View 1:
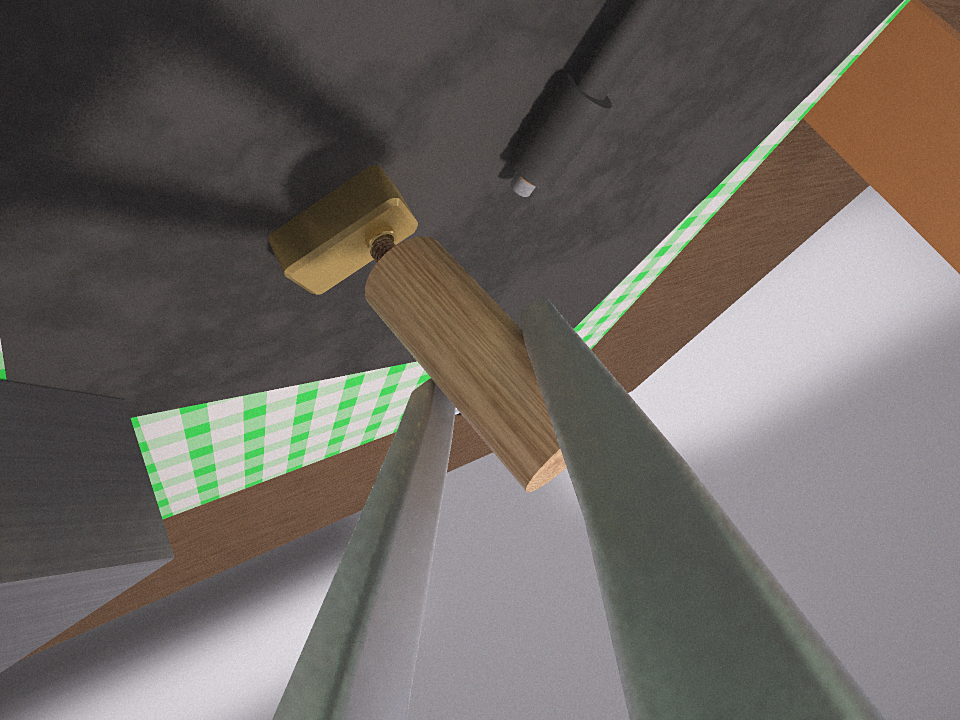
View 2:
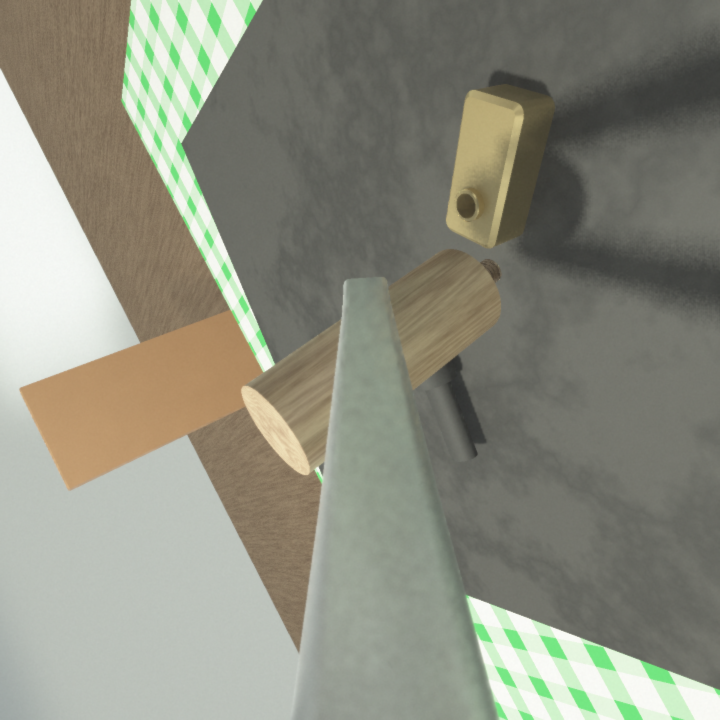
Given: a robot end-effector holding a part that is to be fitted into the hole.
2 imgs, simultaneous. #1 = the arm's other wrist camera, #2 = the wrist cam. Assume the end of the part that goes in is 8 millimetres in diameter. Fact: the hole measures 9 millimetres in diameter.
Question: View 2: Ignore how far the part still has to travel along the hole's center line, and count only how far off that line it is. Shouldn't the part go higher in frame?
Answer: Yes
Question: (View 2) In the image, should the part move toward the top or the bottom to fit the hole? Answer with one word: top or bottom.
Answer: top
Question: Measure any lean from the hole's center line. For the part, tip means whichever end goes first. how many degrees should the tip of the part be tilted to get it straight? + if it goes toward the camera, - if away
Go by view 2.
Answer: -5°
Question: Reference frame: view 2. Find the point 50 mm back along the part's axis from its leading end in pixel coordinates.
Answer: [373, 357]
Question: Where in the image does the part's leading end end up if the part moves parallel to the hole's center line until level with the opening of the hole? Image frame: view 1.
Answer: [350, 193]
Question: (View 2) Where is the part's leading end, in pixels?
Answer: [491, 269]
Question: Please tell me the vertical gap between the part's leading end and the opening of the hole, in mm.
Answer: 23.0 mm
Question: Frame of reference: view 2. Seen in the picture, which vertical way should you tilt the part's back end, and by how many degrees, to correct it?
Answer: Up, 10°
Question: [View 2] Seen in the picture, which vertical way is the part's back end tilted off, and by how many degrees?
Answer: Down, 10°
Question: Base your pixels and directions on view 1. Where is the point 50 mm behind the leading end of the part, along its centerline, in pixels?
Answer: [483, 361]
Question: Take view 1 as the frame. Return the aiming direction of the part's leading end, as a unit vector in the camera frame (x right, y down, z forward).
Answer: [-0.61, -0.69, 0.39]
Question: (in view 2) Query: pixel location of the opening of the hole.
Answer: [465, 206]
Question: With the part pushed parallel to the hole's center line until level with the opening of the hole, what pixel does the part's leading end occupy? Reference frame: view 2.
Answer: [536, 249]
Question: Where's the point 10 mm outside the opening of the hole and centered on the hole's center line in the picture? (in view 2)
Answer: [446, 212]
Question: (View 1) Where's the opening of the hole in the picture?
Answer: [383, 242]
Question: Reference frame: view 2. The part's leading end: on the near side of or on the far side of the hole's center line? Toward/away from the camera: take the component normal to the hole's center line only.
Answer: Near side
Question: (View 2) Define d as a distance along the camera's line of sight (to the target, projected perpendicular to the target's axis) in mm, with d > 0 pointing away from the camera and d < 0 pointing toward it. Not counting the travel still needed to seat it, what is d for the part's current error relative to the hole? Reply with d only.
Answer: -22.6
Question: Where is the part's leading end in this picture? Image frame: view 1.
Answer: [380, 247]
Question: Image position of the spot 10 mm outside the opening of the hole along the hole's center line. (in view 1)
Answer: [394, 263]
